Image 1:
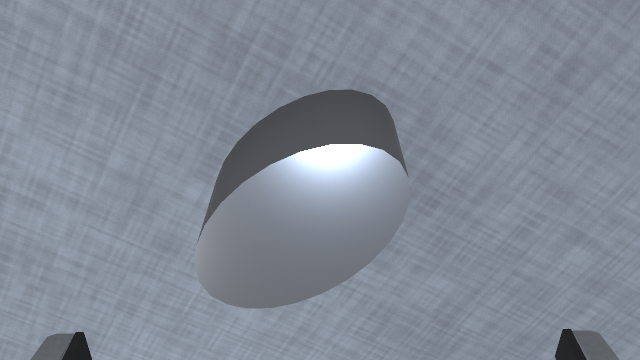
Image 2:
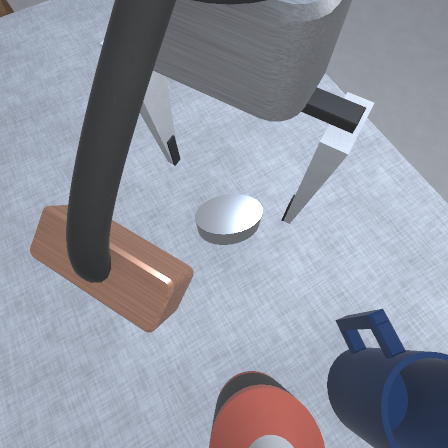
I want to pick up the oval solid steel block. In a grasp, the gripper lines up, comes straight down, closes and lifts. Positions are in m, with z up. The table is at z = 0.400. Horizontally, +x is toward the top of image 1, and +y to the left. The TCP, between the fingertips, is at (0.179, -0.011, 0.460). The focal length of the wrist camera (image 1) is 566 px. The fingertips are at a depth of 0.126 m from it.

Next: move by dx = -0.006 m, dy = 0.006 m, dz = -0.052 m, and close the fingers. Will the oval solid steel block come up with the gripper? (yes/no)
no

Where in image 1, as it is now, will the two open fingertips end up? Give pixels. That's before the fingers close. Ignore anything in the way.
(132, 228) and (471, 225)

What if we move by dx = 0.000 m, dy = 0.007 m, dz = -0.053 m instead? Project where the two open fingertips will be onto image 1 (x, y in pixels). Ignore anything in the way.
(126, 211) and (470, 208)
